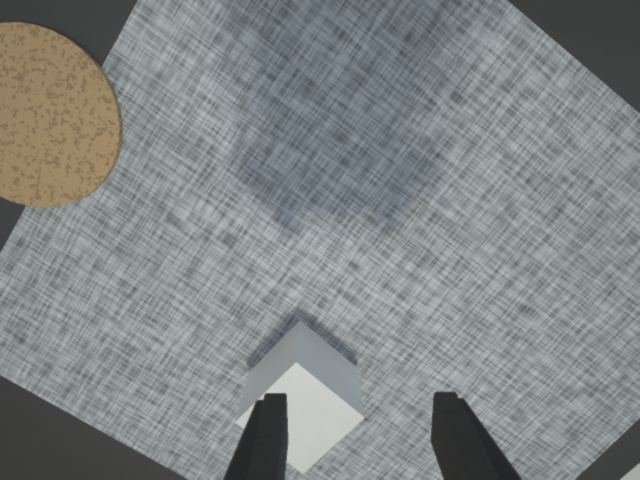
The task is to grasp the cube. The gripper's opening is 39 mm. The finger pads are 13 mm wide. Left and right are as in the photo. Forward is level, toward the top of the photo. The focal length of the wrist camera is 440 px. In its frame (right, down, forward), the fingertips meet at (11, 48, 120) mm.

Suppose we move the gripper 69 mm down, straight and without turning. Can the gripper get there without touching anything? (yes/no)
yes

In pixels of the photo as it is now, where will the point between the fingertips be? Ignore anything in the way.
(345, 311)

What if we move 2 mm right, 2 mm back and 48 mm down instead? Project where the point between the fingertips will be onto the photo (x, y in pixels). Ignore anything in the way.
(353, 340)

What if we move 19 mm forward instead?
(361, 356)

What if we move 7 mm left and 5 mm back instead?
(334, 433)

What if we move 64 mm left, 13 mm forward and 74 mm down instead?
(195, 277)

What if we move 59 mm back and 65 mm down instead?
(344, 436)

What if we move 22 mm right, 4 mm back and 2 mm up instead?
(441, 435)

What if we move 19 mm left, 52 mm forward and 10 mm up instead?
(281, 244)

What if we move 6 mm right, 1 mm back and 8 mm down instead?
(377, 404)
